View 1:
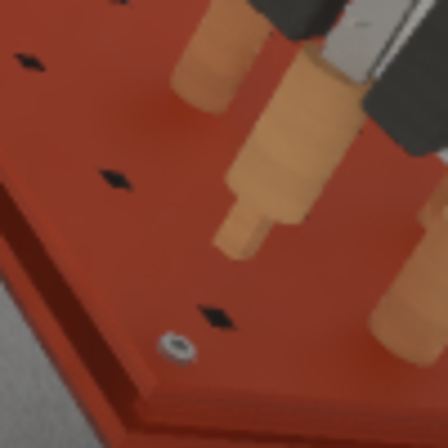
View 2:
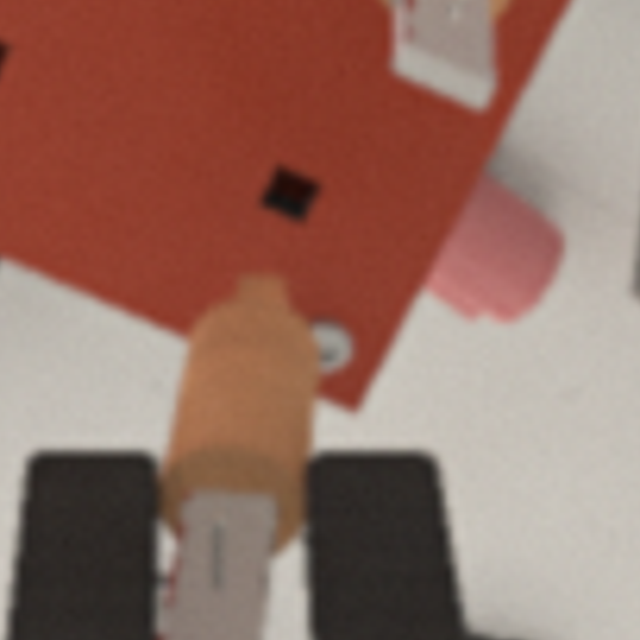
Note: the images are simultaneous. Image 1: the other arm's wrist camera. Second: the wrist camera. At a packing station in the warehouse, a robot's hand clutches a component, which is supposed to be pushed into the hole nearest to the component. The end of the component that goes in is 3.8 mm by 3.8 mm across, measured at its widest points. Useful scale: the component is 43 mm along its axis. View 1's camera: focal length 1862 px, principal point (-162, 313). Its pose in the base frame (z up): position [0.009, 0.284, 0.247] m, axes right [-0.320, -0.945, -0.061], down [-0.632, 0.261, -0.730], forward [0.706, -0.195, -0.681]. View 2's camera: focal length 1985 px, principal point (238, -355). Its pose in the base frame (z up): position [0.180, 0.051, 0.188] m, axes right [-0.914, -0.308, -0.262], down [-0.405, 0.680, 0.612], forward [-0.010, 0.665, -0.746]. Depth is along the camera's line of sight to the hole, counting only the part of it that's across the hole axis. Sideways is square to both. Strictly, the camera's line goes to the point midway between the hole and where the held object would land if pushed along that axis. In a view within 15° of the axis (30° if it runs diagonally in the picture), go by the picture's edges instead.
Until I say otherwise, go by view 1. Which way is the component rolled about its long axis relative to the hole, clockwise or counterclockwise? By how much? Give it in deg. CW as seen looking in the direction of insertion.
Can't tell exactly from this view: somewhere between 7.0 degrees clockwise and 29.0 degrees counterclockwise. A closer look or another angle would help.

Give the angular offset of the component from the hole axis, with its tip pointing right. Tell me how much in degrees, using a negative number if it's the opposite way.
0.0

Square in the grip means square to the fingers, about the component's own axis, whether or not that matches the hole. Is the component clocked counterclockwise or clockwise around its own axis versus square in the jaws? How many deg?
Hard to tell from this view: somewhere between 17.0 degrees clockwise and 18.0 degrees counterclockwise. I'd look again from closer, or from another side.

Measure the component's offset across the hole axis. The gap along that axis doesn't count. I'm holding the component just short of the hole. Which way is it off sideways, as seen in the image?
Left.

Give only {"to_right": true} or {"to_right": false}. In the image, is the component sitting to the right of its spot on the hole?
{"to_right": false}

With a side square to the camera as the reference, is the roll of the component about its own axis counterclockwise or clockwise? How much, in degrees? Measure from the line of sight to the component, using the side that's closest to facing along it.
Can't tell exactly from this view: probably between 67.0 degrees clockwise and 3.0 degrees clockwise. A closer look or another angle would help.

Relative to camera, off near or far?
Near

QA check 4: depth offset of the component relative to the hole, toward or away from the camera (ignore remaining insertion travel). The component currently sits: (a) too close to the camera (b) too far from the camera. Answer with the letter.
a
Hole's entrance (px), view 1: (217, 317)
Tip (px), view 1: (232, 249)
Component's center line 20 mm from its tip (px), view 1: (316, 111)
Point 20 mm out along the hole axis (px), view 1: (298, 187)
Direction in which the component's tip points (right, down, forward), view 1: [-0.37, 0.77, 0.52]
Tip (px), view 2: (262, 296)
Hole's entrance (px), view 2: (290, 194)
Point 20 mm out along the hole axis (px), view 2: (272, 328)
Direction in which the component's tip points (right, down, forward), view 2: [0.10, -0.24, 0.97]
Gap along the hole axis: 10.0 mm
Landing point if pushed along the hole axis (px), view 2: (272, 231)
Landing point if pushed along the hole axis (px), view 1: (192, 314)
